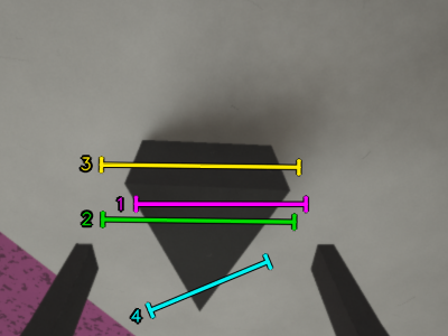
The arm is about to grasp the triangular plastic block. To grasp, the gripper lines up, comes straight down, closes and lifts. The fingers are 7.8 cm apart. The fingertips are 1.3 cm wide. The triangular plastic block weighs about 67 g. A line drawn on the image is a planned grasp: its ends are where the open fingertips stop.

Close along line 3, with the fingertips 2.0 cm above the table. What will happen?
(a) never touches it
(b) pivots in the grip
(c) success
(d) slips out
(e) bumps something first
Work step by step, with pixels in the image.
Open fingertips: [101, 164] and [298, 167]
Way in: clear.
The fingers overlap it by 1.6 cm from their tips.
Width at the pads: 5.7 cm
Once gripped, the pads press on it head-on.
Weight: about 67 g
Center of mass: [204, 209], 2.2 cm horizontally from the middle of where it's gripped
The pads can hold that.
Answer: c
